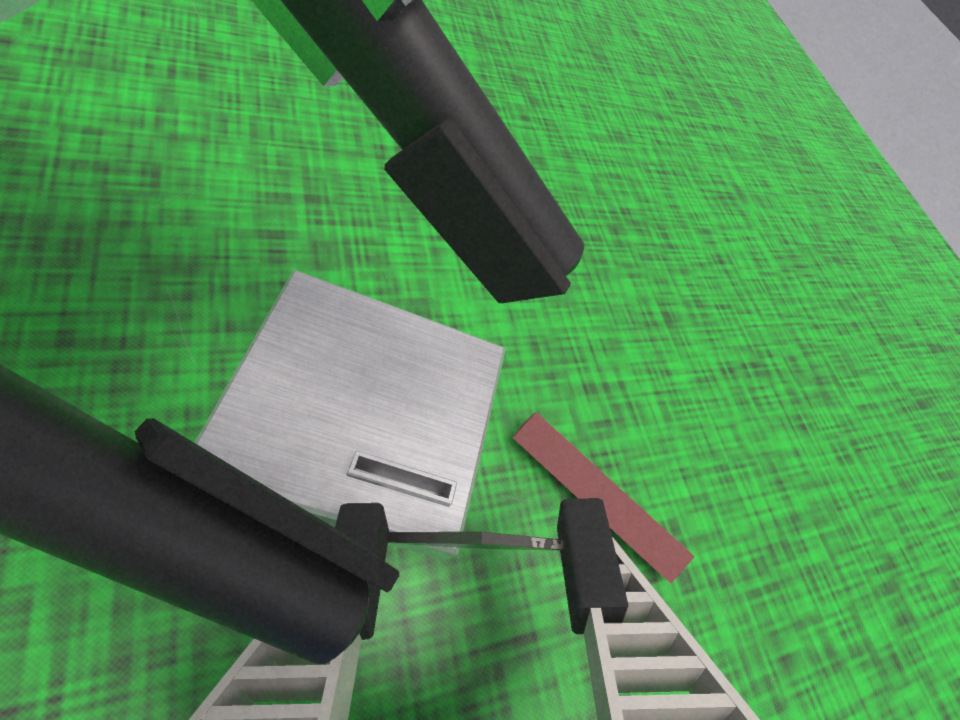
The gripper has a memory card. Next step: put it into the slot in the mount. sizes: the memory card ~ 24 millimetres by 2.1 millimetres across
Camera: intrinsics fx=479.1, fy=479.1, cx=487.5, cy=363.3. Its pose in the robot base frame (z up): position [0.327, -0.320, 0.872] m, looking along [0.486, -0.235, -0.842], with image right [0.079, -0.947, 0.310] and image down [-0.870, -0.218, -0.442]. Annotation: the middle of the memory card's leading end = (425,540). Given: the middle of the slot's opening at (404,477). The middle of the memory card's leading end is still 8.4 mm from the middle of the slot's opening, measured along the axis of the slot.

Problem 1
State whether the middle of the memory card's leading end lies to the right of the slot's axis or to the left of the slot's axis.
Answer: right
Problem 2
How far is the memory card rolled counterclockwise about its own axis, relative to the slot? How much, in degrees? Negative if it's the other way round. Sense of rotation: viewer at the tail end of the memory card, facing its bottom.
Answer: 13
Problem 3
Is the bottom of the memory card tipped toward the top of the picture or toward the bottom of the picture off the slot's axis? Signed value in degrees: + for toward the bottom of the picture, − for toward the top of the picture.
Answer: -6
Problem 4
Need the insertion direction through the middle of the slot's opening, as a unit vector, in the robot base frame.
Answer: [0.00, 0.00, -1.00]
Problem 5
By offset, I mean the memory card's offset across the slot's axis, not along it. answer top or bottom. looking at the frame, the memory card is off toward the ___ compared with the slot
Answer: bottom
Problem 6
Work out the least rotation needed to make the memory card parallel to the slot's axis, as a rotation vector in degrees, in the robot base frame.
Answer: [-27, 4, 0]
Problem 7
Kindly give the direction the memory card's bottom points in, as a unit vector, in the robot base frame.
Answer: [0.06, 0.45, -0.89]
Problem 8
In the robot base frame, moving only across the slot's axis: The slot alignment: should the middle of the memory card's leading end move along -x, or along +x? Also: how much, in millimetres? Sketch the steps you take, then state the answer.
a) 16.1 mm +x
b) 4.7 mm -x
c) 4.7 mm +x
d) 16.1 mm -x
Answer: Move right ≈ -5.1 mm, along [0.08, -1.00, 0.00]
Move toward the bottom of the picture ≈ -16.5 mm, along [-1.00, -0.08, 0.00]
x: -5.1 × 0.08 + -16.5 × -1.0 = 16.1 mm
Answer: a
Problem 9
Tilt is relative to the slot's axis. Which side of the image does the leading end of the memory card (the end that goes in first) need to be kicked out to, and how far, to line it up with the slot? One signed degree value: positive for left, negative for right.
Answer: -26°
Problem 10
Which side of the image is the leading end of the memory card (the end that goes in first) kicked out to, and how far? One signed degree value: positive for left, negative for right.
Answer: 26°
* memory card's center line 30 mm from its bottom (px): (520,541)
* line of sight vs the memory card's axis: 37°
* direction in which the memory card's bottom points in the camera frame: [-0.69, 0.24, 0.68]
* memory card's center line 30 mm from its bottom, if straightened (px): (459,519)
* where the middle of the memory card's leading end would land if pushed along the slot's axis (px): (419,545)
